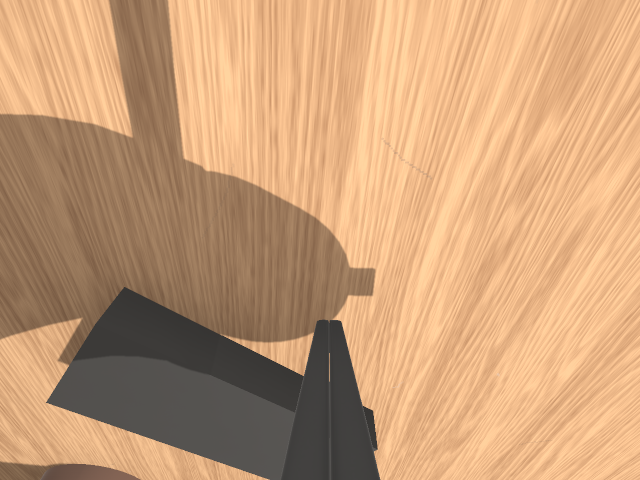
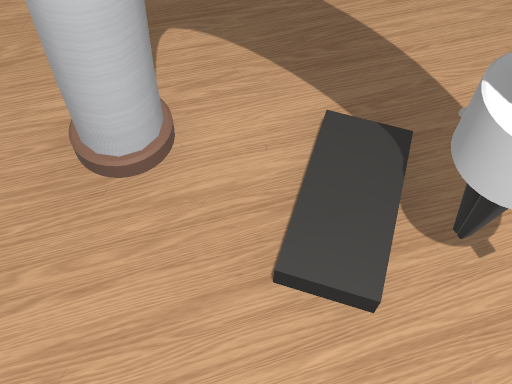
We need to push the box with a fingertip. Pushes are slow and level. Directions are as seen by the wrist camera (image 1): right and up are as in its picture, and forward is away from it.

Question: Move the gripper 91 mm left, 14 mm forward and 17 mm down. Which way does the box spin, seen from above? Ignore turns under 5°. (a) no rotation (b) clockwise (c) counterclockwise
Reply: c

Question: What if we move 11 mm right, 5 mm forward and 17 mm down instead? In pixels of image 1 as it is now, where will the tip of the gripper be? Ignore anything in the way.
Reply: (352, 360)

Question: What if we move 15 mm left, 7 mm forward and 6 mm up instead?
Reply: (296, 311)

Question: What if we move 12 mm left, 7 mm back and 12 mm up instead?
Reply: (302, 304)
